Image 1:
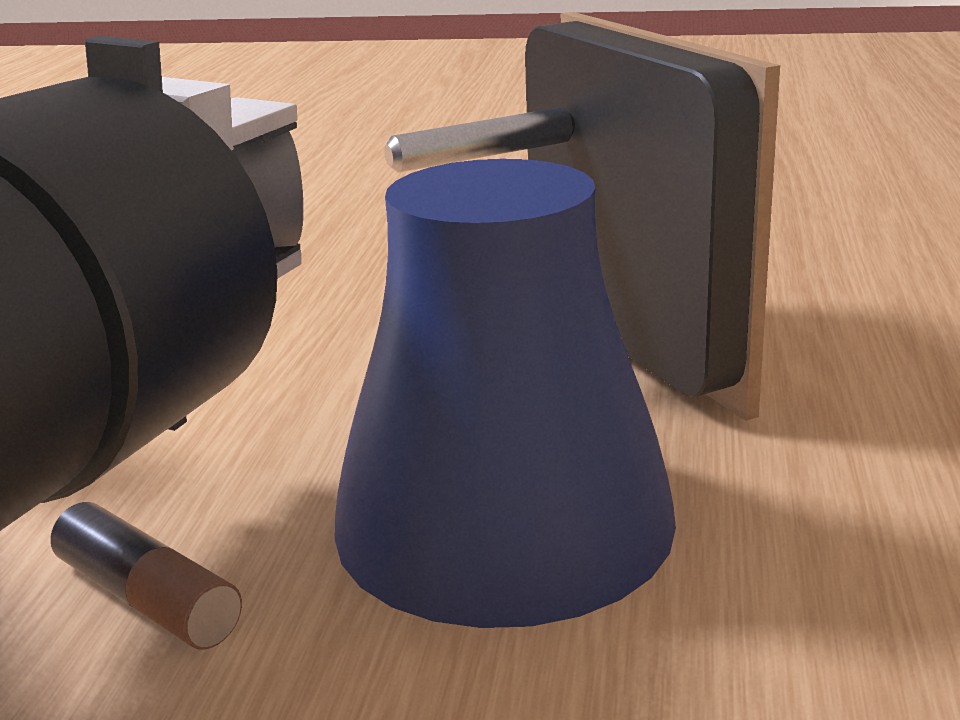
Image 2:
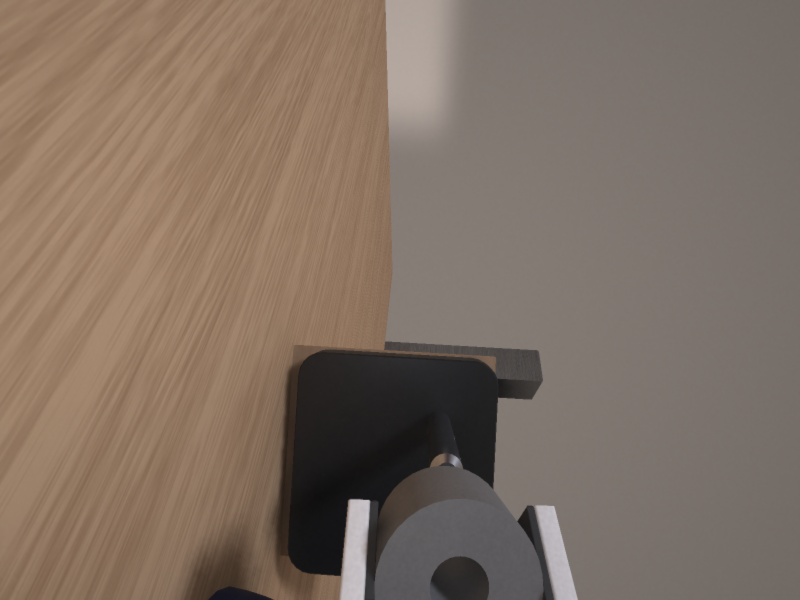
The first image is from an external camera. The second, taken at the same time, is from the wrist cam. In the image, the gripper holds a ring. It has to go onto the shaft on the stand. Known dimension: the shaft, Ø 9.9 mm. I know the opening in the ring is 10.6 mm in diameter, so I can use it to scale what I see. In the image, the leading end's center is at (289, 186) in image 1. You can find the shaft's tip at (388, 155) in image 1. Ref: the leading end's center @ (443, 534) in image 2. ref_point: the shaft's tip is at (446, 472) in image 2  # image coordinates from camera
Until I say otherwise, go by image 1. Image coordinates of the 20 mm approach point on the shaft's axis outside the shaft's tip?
(317, 167)
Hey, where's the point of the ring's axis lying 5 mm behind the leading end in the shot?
(270, 187)
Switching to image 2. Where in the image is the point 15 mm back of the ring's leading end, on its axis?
(454, 570)
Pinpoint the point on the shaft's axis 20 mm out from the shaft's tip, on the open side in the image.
(452, 504)
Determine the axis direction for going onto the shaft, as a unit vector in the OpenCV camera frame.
[0.03, 0.03, 1.00]
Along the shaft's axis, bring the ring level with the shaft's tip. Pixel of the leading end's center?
(437, 482)
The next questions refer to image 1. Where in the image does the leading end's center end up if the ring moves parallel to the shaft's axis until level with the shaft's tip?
(393, 167)
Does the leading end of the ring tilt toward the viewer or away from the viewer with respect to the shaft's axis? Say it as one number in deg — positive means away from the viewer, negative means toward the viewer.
-3
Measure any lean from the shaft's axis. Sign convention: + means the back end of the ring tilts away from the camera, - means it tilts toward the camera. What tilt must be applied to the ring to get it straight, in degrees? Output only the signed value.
-3
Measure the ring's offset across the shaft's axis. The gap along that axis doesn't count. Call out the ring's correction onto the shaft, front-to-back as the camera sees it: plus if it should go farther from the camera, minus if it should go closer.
+2 mm
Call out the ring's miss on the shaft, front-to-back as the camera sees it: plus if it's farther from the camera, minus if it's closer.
-2 mm
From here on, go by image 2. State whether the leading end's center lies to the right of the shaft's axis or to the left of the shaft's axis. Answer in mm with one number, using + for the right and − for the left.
-3
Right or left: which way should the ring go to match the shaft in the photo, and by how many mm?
Right, 3 mm
